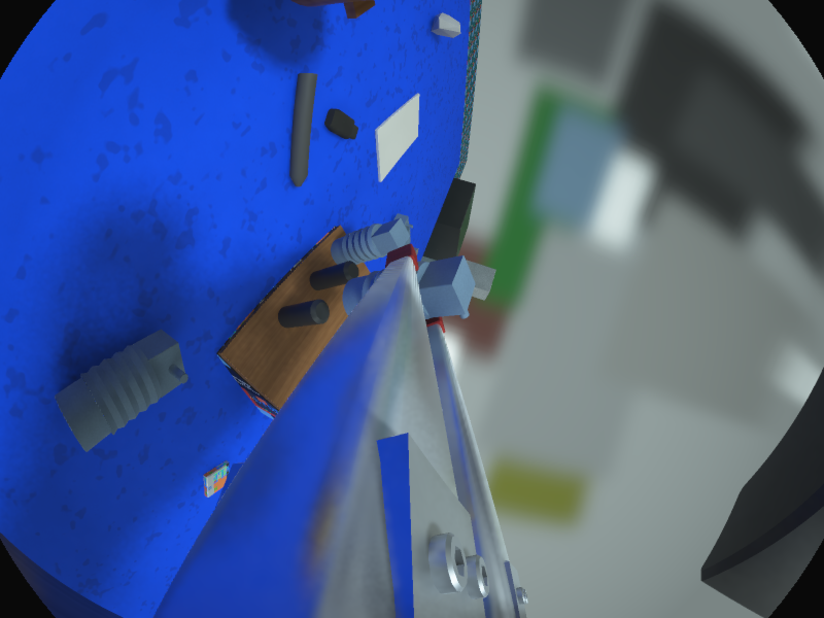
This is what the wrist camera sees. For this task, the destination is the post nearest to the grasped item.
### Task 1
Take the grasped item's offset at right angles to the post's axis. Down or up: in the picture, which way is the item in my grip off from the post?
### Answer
up
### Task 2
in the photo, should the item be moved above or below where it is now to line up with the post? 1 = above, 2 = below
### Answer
2
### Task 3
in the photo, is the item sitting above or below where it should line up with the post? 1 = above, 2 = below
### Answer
1
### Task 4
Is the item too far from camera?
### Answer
Yes
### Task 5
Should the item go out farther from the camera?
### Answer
No
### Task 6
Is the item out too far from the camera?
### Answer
Yes
